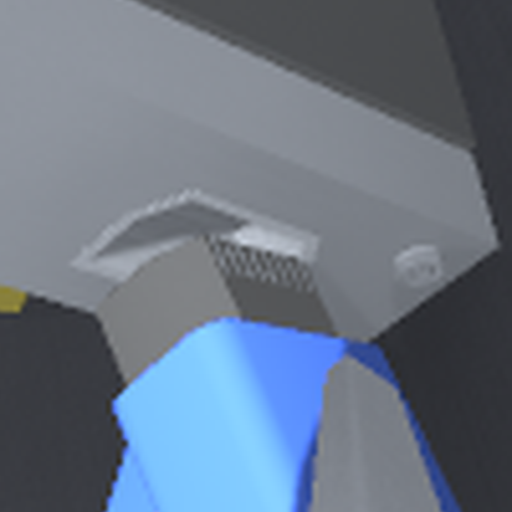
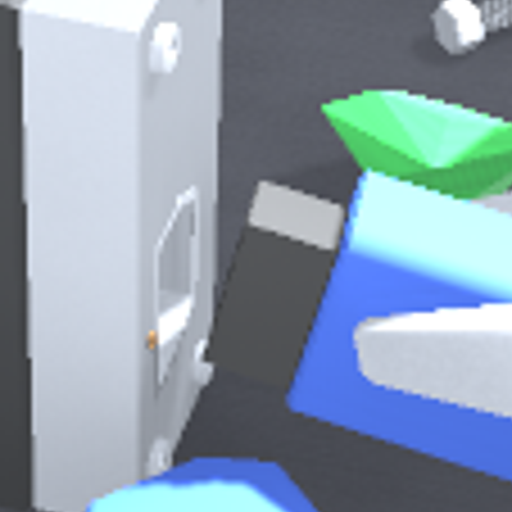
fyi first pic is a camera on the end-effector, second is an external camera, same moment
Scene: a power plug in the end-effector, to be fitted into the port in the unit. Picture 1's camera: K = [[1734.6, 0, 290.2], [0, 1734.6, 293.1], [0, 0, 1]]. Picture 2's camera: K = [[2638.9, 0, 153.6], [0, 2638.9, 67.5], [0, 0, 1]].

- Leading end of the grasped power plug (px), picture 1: (210, 282)
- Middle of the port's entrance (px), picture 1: (210, 255)
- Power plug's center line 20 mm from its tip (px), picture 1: (297, 479)
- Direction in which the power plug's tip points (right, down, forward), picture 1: [-0.38, -0.81, 0.45]
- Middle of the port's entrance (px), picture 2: (175, 284)
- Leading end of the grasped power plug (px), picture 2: (233, 259)
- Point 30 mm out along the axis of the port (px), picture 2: (464, 348)
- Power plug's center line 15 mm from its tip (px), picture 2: (374, 305)
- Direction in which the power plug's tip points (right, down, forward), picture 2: [-0.95, -0.30, 0.04]
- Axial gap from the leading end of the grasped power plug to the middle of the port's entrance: 5.3 mm
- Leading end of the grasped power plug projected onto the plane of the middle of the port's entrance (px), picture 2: (183, 249)
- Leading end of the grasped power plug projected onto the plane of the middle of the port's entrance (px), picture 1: (201, 233)

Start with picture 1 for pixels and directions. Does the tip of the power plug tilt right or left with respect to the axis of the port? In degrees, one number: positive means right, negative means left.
-12

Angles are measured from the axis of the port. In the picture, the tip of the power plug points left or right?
left

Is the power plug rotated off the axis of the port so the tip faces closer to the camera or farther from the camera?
Closer

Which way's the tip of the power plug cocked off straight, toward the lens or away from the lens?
Toward

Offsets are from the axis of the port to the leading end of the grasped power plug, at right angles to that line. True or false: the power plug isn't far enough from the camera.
True

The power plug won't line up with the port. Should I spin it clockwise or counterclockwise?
Spin it 5° counterclockwise.

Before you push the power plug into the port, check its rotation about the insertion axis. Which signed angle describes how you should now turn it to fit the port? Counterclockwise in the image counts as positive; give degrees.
+5°

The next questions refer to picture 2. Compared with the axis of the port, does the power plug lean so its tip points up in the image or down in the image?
Up

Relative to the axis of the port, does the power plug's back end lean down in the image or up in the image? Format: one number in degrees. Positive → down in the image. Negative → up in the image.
5
